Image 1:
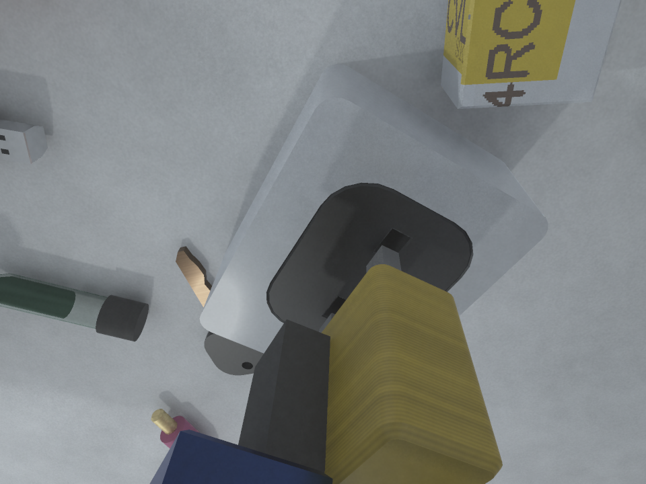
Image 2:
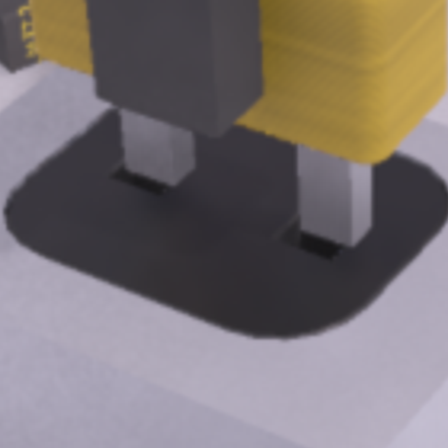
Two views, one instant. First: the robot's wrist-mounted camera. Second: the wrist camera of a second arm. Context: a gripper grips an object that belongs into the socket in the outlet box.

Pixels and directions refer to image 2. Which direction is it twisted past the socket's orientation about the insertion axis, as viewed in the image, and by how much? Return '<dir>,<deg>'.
counterclockwise,2

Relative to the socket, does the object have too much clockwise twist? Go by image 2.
No.

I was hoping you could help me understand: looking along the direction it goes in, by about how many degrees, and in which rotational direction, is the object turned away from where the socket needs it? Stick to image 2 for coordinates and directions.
2° counterclockwise

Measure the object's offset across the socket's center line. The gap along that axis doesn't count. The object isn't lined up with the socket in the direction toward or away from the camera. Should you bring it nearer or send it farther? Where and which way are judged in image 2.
Farther

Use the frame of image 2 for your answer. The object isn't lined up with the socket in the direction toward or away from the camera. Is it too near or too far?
Too near

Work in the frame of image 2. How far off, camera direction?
2.0 mm too close to the camera.

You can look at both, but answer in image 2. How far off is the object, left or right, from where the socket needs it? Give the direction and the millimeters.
2.0 mm right
